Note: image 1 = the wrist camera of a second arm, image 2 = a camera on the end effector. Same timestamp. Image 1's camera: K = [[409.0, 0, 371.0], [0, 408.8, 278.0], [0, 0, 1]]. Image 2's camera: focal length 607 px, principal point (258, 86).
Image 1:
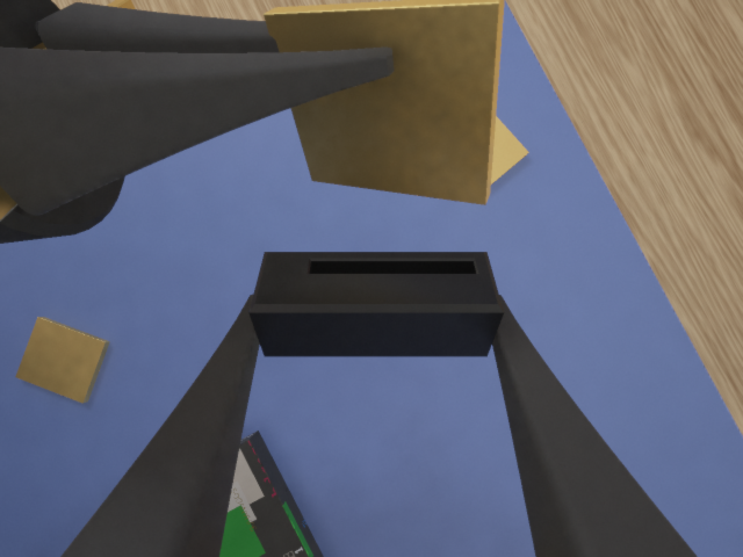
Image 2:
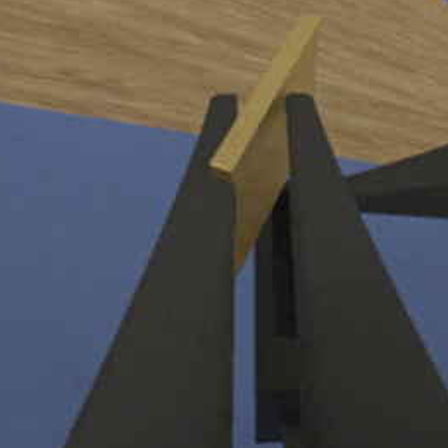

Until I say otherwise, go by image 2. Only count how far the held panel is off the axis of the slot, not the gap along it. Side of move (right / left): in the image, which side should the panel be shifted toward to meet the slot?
Right

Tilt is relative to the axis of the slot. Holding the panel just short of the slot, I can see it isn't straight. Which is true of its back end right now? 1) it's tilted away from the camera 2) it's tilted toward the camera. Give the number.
2

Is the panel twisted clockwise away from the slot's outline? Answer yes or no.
Yes

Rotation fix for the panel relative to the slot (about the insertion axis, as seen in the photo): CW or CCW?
CCW

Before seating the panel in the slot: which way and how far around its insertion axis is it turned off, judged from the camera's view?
clockwise 24.4°

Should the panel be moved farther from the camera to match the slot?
Yes

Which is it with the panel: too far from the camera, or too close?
Too close to the camera, 0.7 mm.

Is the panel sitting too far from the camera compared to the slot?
No

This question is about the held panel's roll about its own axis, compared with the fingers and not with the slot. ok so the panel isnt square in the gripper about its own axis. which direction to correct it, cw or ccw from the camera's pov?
ccw

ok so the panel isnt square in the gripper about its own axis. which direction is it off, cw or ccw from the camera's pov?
cw

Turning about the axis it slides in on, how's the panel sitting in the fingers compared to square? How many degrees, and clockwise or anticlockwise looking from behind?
24.4 degrees clockwise
